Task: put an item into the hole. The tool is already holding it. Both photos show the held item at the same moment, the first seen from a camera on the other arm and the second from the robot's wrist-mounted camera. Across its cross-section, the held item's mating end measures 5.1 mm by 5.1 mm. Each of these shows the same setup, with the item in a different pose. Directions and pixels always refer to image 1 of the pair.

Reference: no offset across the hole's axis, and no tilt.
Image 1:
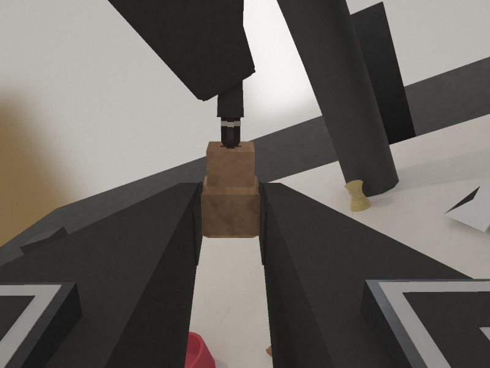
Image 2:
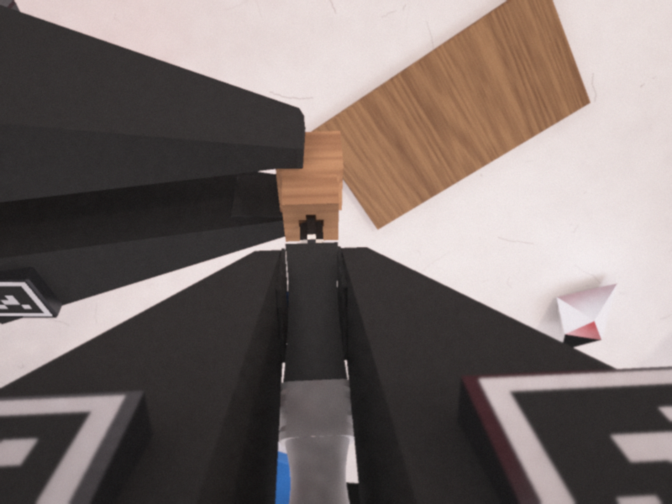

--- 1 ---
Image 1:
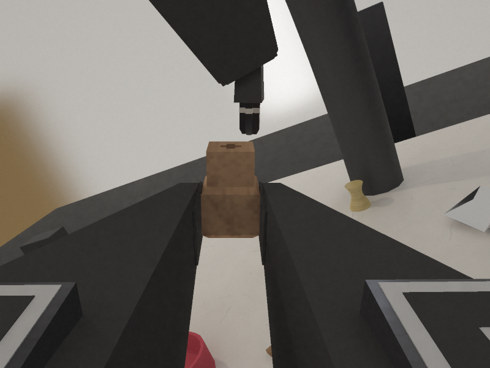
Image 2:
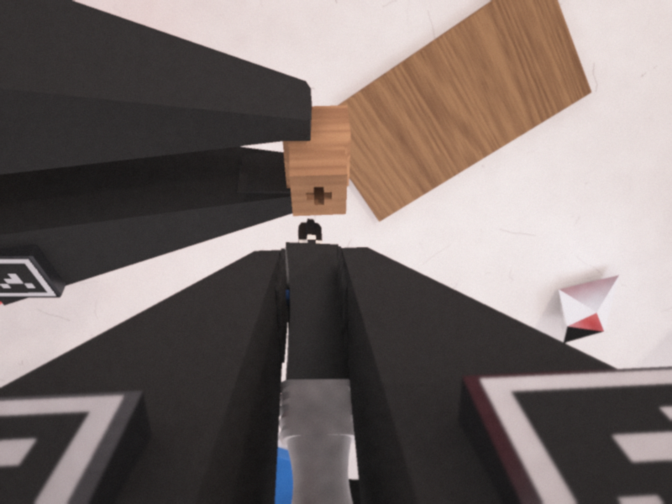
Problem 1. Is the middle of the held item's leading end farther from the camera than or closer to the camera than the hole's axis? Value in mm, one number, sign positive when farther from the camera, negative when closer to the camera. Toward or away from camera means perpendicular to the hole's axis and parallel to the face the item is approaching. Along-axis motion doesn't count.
-2

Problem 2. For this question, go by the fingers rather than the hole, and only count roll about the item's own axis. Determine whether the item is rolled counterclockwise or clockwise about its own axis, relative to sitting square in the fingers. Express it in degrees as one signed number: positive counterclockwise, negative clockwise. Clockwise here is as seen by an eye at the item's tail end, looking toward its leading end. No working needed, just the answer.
-8

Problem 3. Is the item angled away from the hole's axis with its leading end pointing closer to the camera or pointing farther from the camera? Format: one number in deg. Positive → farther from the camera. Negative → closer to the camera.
0

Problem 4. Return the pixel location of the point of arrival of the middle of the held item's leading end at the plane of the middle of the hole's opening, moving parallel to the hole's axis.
(249, 148)

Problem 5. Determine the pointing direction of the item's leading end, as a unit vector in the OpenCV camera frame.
[-0.01, 0.95, 0.32]
